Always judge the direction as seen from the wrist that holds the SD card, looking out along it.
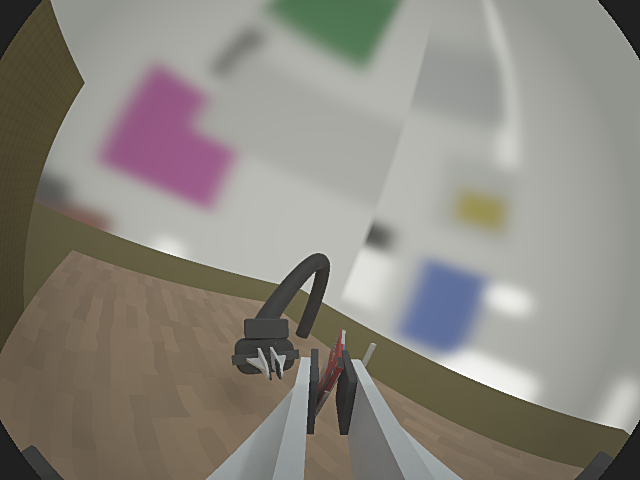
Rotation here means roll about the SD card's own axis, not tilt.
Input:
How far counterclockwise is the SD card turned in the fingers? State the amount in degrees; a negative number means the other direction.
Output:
-17
